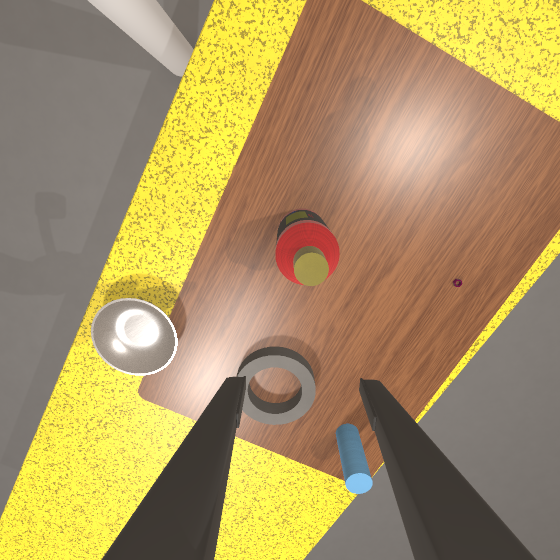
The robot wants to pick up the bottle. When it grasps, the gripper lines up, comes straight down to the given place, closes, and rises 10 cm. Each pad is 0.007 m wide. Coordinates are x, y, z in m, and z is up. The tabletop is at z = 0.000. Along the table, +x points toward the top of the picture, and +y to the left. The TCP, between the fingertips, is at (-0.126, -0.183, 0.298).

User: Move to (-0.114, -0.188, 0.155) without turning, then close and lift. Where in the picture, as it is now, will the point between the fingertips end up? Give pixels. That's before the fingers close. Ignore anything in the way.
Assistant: (300, 269)

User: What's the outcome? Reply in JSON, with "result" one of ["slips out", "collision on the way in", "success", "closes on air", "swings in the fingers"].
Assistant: {"result": "success"}
